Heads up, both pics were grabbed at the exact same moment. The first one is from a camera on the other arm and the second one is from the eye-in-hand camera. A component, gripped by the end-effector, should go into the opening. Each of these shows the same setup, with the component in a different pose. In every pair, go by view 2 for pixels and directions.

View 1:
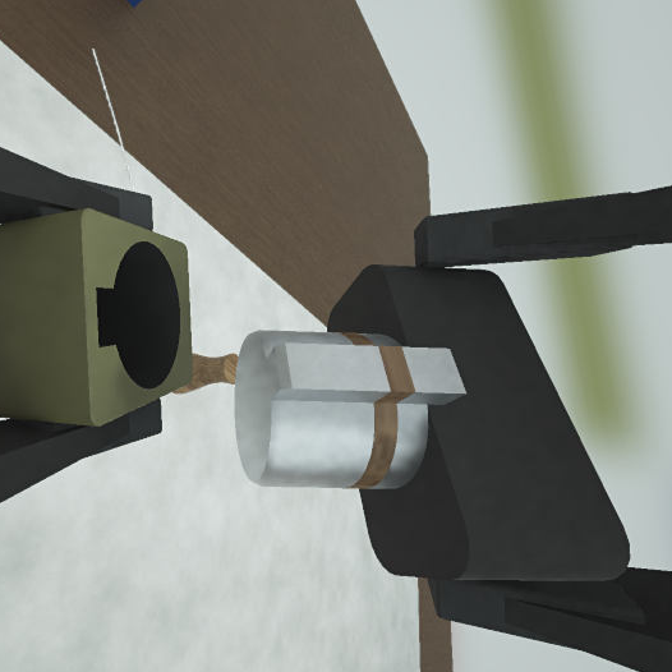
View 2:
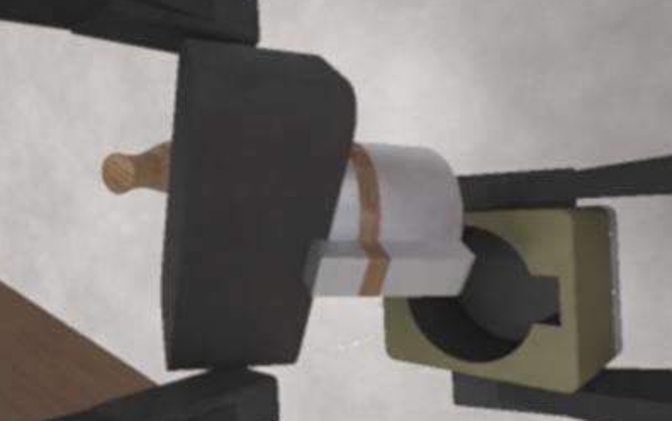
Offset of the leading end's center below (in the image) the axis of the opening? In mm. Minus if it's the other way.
-17.9
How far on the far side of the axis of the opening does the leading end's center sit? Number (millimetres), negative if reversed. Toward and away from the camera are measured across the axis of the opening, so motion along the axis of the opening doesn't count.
-6.2
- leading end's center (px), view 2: (420, 220)
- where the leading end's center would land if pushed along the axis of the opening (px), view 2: (470, 215)

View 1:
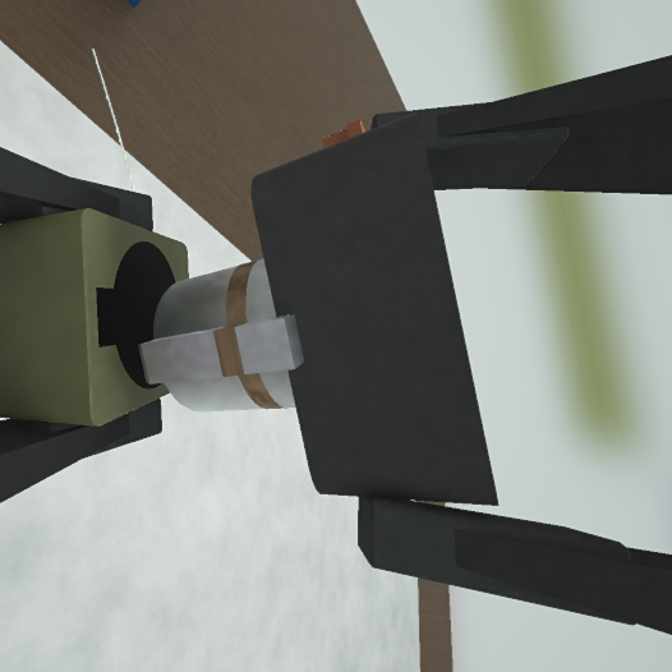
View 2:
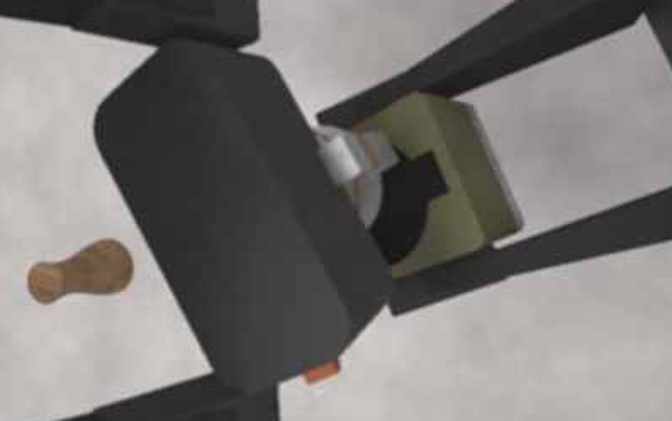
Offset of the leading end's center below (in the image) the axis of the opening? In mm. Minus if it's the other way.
-5.7
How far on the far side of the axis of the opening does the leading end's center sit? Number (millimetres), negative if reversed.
7.0
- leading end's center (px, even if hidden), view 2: (324, 187)
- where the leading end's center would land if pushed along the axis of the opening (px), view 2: (339, 185)

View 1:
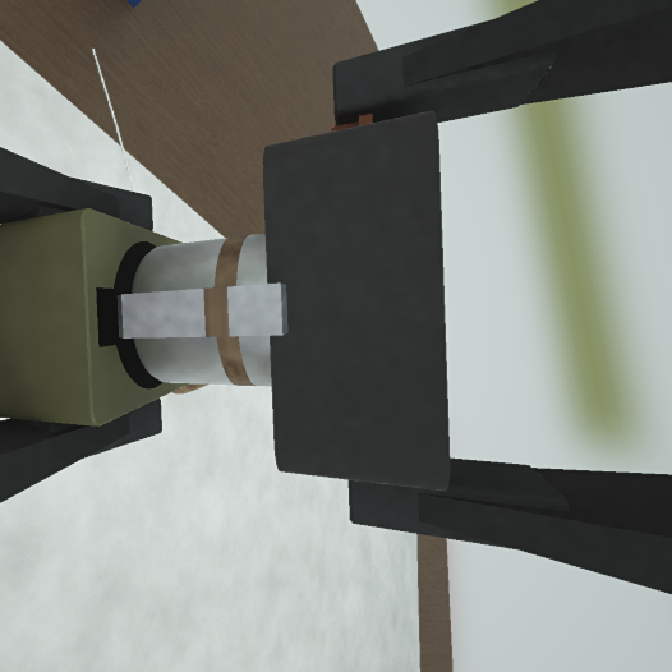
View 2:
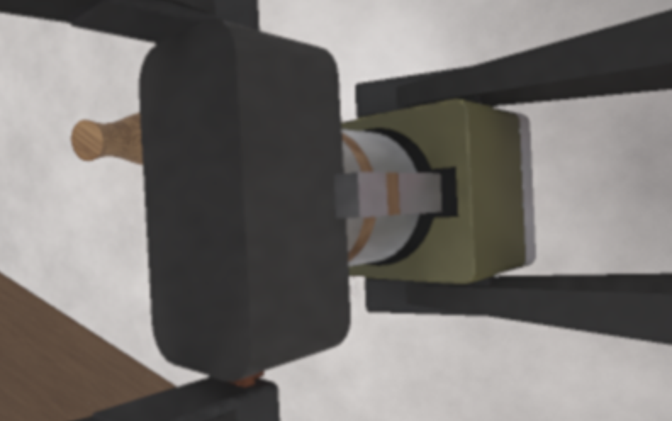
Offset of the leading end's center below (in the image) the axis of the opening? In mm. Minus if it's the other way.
0.0
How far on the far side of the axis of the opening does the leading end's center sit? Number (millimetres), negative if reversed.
0.0
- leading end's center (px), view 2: (367, 197)
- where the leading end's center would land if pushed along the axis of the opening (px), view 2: (374, 197)
